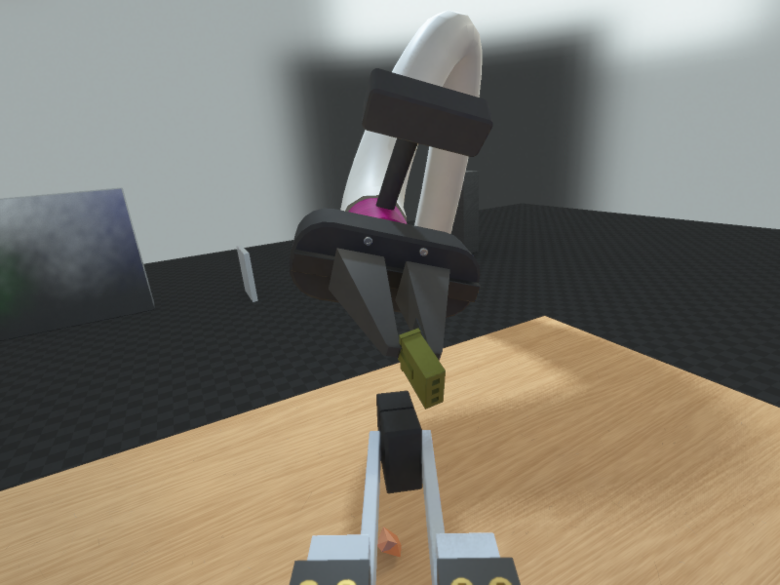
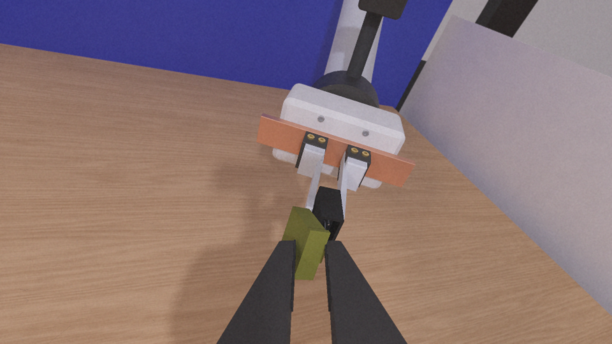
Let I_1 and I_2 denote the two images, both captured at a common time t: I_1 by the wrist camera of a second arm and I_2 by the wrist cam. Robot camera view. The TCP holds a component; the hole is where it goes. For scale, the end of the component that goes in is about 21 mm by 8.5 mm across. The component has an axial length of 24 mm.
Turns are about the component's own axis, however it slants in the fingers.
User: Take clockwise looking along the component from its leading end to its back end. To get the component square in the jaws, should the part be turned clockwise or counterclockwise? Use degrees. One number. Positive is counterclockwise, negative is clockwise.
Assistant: -19
